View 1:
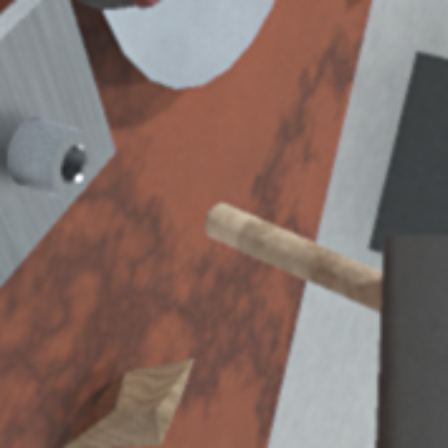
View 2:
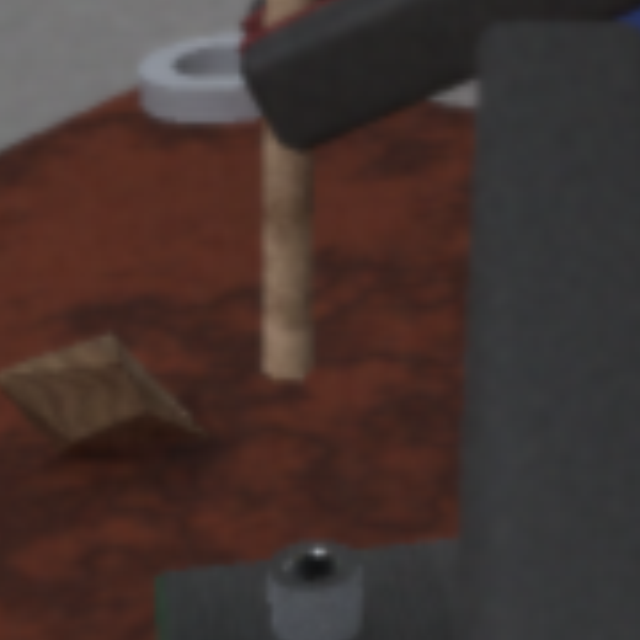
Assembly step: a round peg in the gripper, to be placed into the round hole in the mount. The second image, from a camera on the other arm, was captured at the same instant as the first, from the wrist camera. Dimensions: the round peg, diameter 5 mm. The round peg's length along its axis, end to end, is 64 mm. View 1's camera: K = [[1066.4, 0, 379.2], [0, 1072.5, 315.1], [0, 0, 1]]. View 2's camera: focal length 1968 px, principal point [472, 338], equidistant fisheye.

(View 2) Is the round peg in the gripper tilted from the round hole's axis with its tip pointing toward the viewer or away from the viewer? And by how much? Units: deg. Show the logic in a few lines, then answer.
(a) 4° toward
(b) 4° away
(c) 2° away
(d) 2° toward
If it were straight, the round peg would be seen about 63° from end-on
It's seen about 67° from end-on
Its tail end leans 67 - 63 = 4° away from the viewer, so its tip points toward the viewer
So: a
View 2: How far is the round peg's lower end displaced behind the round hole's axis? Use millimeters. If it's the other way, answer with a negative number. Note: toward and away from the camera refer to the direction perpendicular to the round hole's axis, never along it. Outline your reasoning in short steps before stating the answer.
View 2: tip at [287, 376], round hole at [313, 565]
View 1: tip at [211, 217], round hole at [74, 165]
Let g be the gap along the axis, d the offset away from view 2's camera, and s the offset to the right in view 2
s ≈ -0.8 mm
In view 2 it looks 19.7 mm out along the axis: 0.84 g + 0.54 d = 19.7
In view 1 it looks 1.5 mm across the axis (down is positive): 0.66 d + 0.75 s = 1.5
Solving: g = 21.4 mm, d = 3.2 mm
So: 3.2
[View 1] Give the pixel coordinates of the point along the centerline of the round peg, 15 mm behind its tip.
[304, 258]
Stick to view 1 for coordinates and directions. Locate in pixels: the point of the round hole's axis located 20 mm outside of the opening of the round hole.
[196, 202]
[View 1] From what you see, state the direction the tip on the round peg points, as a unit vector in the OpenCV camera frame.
[-0.87, -0.39, 0.29]
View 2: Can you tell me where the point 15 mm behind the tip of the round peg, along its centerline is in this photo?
[288, 239]
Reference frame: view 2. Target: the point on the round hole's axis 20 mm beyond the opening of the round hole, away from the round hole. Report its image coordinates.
[297, 401]
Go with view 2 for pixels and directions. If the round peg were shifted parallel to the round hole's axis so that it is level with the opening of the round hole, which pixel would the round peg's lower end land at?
[304, 550]
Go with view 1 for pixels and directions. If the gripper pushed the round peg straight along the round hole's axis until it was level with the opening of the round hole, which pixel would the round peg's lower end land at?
[82, 178]
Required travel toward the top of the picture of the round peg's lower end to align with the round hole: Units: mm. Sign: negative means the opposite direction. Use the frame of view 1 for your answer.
1.5
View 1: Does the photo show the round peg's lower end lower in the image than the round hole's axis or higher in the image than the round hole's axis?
lower
